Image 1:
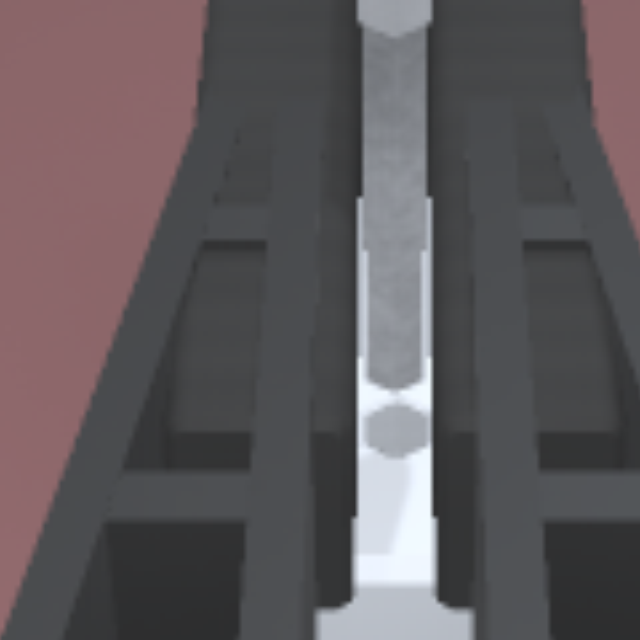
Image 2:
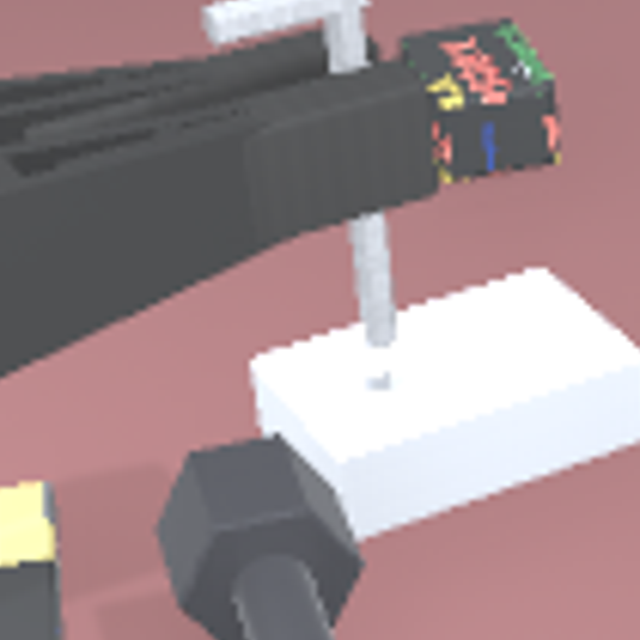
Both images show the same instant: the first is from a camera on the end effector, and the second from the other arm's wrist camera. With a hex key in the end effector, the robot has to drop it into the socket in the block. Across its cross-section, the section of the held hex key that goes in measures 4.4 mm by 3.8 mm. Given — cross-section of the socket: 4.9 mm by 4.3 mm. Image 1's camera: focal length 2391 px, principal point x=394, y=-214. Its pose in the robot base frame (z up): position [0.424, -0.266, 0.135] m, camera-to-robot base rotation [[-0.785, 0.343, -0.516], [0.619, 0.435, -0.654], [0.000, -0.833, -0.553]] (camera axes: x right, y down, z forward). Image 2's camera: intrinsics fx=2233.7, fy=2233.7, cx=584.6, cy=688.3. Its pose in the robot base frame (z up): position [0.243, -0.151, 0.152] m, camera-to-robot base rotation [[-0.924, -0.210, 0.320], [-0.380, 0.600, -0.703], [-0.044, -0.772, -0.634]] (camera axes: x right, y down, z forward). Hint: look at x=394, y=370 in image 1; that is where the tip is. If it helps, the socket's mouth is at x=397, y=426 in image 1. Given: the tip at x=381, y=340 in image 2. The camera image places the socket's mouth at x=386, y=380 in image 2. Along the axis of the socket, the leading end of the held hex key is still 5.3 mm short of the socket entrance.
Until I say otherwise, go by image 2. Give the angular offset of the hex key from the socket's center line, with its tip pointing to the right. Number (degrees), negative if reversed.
0
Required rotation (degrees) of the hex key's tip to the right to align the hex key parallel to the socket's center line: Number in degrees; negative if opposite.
0
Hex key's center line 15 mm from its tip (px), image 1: x=394, y=199
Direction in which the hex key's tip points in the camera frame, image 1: [0.00, 0.83, 0.55]
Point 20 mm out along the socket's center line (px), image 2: x=369, y=228
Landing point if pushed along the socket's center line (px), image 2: x=385, y=380
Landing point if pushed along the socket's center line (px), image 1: x=394, y=427
